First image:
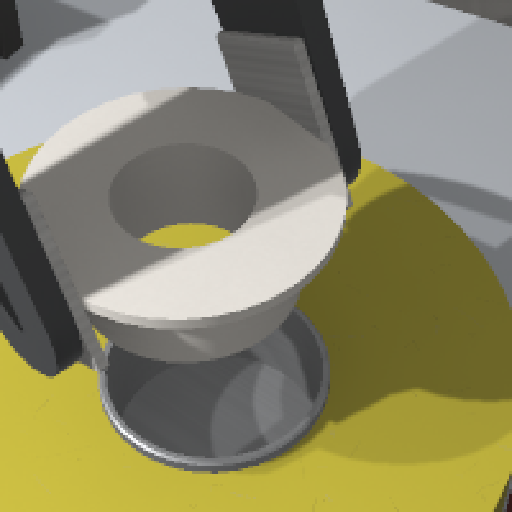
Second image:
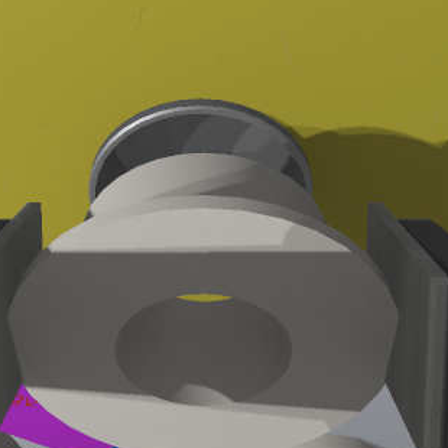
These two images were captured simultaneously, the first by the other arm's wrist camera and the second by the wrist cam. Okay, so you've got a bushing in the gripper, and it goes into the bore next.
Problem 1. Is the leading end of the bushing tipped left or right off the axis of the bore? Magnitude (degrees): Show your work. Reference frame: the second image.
Leading end at (204, 250)
10 mm back along its center line: (204, 306)
If it were straight, that would be at (204, 306)
The difference has a component of 0.0 px right
At about 7.62 px/mm, that's 0.0 / 7.62 = 0.0 mm
Its rear end leans asin(0.0 / 10) = 0° that way
Answer: 0°
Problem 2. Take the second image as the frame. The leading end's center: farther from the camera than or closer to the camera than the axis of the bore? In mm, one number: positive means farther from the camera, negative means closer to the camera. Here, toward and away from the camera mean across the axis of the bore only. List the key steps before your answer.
The second image: leading end at (204, 250), bore at (200, 200)
The first image: leading end at (189, 273), bore at (214, 367)
Let g be the gap along the axis, d the offset away from the second image's camera, and s the offset to the right in the second image
s ≈ 0.7 mm
In the second image it looks 7.1 mm out along the axis: 0.67 g + 0.75 d = 7.1
In the first image it looks 14.9 mm out along the axis: 0.61 g - 0.63 d + 0.47 s = 14.9
Solving: g = 17.5 mm, d = -6.2 mm
Answer: -6.2
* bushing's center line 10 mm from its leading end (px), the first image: (185, 228)
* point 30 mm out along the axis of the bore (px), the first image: (206, 241)
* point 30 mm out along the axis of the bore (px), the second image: (198, 351)
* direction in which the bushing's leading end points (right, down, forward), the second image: [0.00, -0.56, 0.83]
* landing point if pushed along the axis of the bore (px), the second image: (205, 172)
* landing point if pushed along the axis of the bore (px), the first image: (194, 343)
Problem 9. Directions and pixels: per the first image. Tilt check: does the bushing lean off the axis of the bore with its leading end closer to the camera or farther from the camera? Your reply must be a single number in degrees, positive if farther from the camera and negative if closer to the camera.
0
